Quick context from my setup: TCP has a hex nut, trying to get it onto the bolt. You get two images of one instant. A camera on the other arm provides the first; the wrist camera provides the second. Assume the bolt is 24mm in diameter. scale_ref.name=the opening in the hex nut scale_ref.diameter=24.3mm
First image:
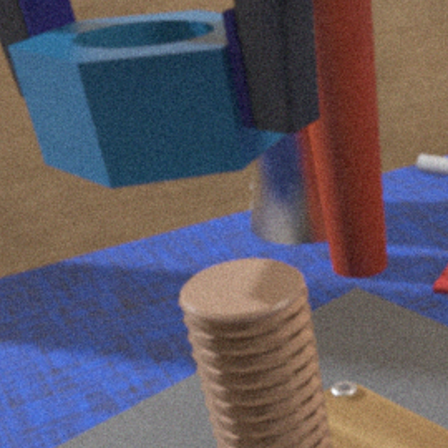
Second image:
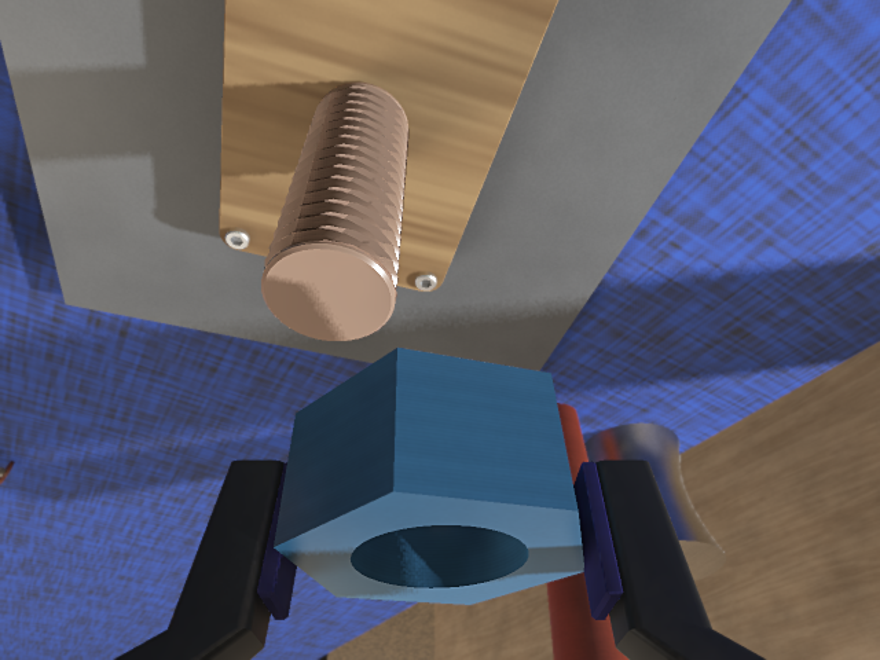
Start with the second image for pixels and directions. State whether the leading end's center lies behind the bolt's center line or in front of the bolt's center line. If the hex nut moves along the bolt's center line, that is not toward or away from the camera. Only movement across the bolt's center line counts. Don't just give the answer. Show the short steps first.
The second image: leading end at (436, 430), bolt at (328, 298)
The first image: leading end at (170, 149), bolt at (242, 284)
Let g be the gap along the axis, d the offset away from the second image's camera, and s the offset to the right in the second image
s ≈ 19.9 mm
In the second image it looks 17.3 mm out along the axis: 0.7 g + 0.71 d - 0.1 s = 17.3
In the first image it looks -7.8 mm across the axis (right is positive): 0.75 d - 0.67 s = -7.8
Solving: g = 20.1 mm, d = 7.4 mm
Final answer: behind
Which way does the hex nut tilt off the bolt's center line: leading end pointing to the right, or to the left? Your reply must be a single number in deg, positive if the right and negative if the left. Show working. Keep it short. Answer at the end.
Leading end at (436, 430)
20 mm back along its center line: (439, 557)
If it were straight, that would be at (435, 555)
The difference has a component of 5.0 px to the right
At about 7.25 px/mm, that's 5.0 / 7.25 = 0.7 mm
Its back end leans asin(0.7 / 20) = 2° that way, so its leading end points to the left
Final answer: -2
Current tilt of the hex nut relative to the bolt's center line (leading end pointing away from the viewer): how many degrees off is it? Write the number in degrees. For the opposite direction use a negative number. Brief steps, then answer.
Leading end at (436, 430)
20 mm back along its center line: (439, 557)
If it were straight, that would be at (435, 555)
The difference has a component of 2.3 px away from the viewer
At about 3.04 px/mm, that's 2.3 / 3.04 = 0.8 mm
Its back end leans asin(0.8 / 20) = 2° that way, so its leading end points toward the viewer
Final answer: -2
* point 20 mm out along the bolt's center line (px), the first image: (221, 183)
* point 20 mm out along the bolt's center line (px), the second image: (310, 391)
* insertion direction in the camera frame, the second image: [0.00, -0.72, 0.69]
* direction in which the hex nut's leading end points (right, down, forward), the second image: [-0.03, -0.75, 0.66]
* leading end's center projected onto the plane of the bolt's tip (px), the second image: (436, 337)
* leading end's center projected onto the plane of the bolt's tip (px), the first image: (194, 247)
